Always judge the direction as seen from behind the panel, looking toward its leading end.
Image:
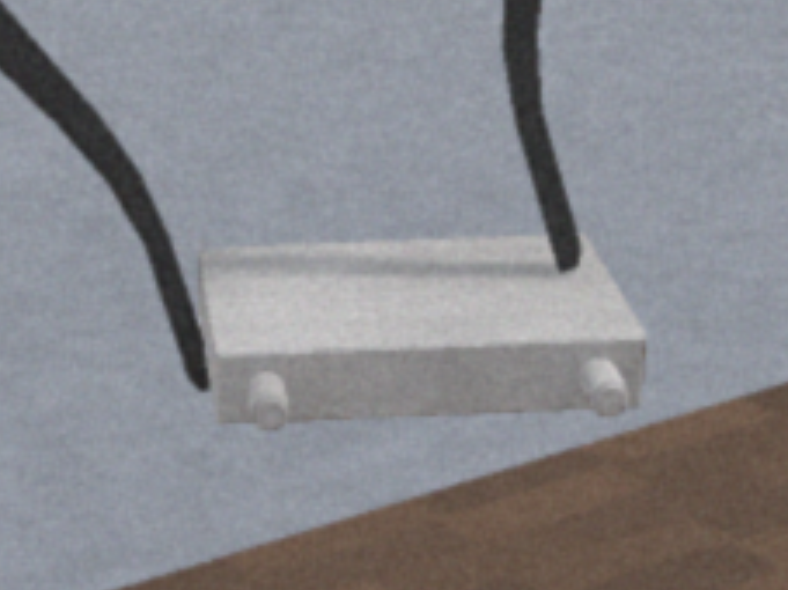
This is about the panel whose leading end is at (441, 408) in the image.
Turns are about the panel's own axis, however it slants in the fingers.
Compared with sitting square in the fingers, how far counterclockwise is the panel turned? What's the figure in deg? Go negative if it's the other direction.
17

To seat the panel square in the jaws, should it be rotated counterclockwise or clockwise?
clockwise
